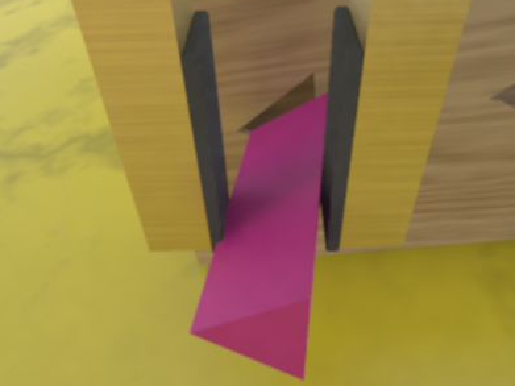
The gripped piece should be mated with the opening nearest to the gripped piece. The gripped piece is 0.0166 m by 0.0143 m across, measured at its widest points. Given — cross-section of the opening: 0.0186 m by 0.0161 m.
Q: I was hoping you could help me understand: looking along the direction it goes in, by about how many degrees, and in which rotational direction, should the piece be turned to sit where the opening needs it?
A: 8° counterclockwise

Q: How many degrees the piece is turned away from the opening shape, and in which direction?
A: 8° clockwise

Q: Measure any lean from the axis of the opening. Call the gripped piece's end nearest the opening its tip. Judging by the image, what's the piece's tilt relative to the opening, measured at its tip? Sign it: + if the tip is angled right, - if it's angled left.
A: 5°

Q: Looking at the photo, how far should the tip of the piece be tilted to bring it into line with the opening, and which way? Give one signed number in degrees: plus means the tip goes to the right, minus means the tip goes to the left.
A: -5°

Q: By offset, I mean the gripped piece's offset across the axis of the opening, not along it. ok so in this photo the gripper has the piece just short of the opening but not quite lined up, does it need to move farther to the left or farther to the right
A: farther to the left

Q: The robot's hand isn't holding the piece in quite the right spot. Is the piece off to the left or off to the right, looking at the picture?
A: It's off to the right.

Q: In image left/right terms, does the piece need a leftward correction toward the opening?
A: Yes
